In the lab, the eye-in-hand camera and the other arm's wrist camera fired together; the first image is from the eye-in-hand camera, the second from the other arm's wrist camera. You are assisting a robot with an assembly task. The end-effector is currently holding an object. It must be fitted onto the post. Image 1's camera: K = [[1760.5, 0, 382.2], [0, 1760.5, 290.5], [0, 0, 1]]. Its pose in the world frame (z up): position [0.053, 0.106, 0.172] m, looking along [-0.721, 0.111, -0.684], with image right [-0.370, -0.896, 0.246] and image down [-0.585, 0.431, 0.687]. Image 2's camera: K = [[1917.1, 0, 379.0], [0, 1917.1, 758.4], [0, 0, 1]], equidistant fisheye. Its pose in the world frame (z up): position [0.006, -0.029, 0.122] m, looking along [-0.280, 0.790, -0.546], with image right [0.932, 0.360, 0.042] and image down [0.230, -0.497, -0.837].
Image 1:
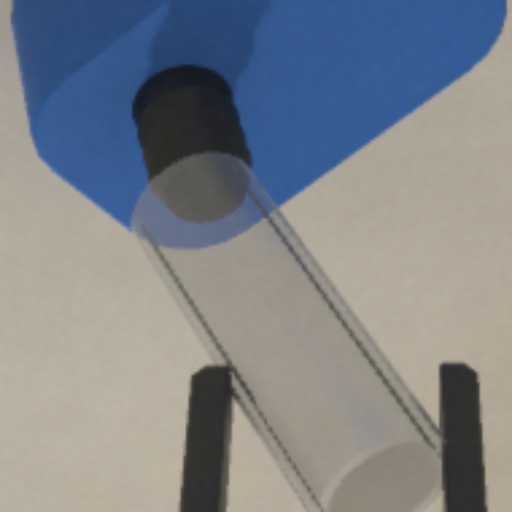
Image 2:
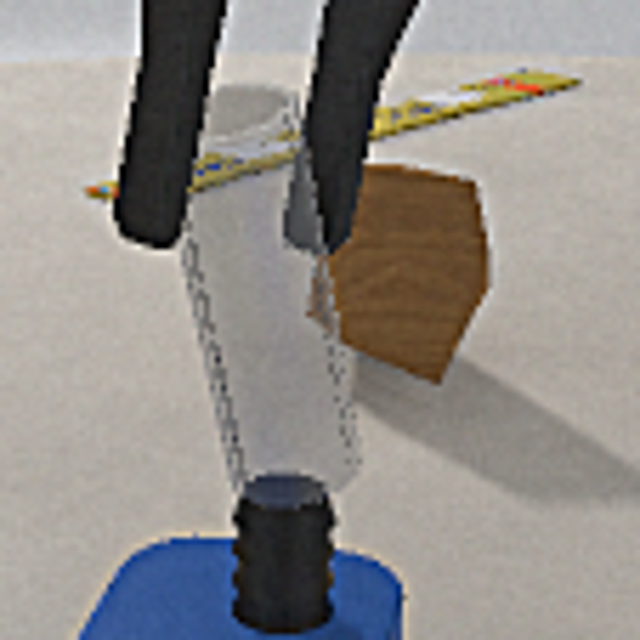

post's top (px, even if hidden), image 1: (206, 191)
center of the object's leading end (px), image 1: (193, 205)
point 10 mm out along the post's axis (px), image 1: (224, 256)
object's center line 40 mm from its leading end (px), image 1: (378, 479)
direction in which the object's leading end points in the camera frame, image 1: [-0.48, -0.63, 0.61]
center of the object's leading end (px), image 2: (296, 470)
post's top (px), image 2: (284, 490)
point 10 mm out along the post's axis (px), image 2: (286, 402)
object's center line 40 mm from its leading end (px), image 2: (227, 124)
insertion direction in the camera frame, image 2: [-0.04, 0.84, 0.55]
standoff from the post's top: 0.002 m
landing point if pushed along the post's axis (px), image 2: (296, 485)
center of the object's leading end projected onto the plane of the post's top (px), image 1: (190, 194)

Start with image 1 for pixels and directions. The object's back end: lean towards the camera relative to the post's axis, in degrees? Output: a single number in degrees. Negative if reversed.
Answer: -3

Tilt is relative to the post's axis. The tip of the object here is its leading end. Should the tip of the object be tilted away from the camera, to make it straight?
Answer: Yes

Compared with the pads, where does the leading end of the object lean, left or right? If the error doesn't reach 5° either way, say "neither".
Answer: left

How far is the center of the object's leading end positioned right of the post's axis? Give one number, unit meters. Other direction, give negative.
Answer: -0.002

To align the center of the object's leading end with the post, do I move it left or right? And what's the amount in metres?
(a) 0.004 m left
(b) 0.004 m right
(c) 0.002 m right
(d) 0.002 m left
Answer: c

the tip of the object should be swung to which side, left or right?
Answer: right

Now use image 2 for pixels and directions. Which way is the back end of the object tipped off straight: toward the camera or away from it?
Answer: The back end is tipped toward the camera.

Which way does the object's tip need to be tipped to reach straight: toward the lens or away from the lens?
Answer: Toward the lens, by 9°.
